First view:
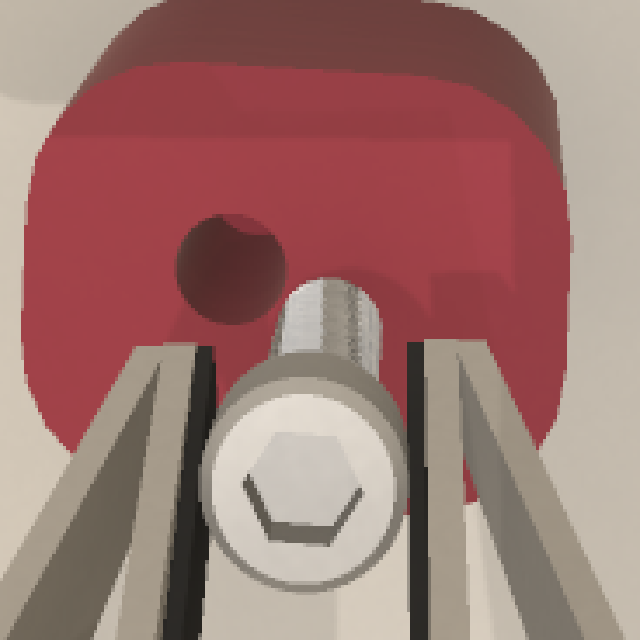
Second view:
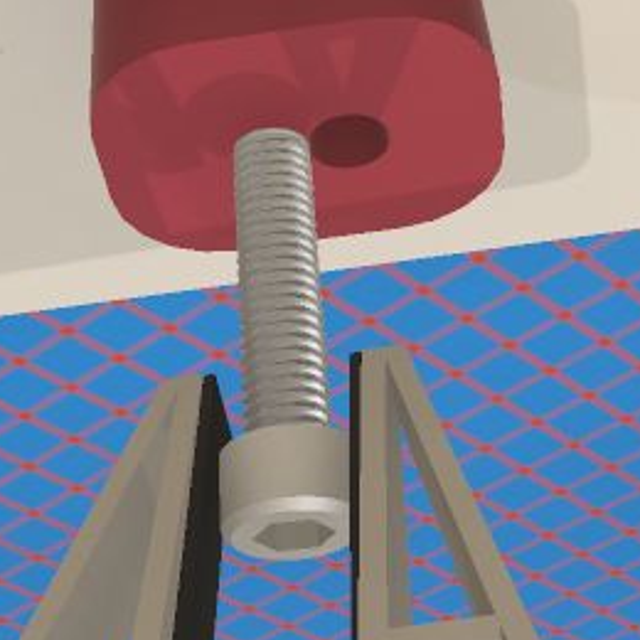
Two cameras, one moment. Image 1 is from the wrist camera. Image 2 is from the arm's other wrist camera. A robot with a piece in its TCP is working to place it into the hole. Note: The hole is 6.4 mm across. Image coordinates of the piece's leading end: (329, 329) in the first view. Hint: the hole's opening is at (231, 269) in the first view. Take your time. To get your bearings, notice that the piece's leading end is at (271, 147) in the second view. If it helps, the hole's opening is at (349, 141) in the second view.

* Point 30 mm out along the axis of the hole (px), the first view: (156, 492)
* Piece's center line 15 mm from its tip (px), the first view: (317, 403)
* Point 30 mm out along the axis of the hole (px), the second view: (394, 519)
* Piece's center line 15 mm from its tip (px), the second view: (282, 334)
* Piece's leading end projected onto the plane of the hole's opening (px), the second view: (270, 131)
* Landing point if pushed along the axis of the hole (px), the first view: (331, 319)

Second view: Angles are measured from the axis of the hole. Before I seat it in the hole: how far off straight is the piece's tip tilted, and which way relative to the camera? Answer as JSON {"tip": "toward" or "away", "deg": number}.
{"tip": "toward", "deg": 6.3}

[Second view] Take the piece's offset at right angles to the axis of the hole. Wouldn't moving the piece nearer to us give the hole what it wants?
No

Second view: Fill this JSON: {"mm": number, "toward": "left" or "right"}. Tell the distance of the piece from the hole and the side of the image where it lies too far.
{"mm": 6.0, "toward": "left"}

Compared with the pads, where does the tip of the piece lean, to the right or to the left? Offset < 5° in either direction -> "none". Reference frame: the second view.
none
